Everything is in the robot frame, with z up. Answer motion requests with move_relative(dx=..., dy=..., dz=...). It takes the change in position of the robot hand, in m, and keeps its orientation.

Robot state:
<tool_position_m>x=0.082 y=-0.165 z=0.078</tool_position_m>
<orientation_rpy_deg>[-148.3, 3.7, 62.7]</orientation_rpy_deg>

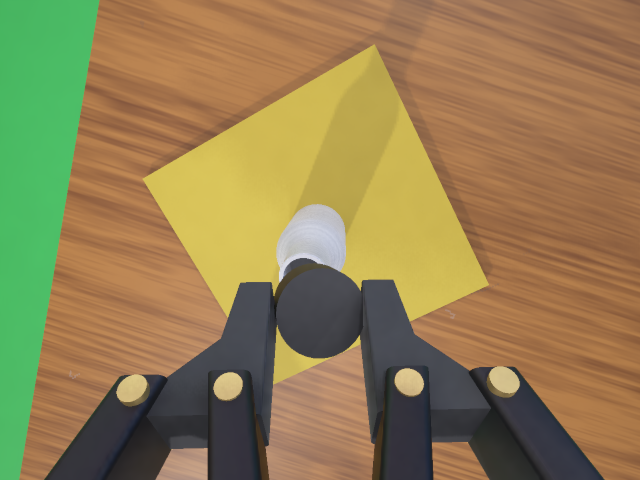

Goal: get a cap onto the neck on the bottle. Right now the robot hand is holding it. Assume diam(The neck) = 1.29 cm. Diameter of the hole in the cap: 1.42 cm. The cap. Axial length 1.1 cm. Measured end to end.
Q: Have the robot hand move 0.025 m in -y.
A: move_relative(dx=0.000, dy=-0.025, dz=0.000)

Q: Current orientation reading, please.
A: [-148.3, 3.7, 62.7]
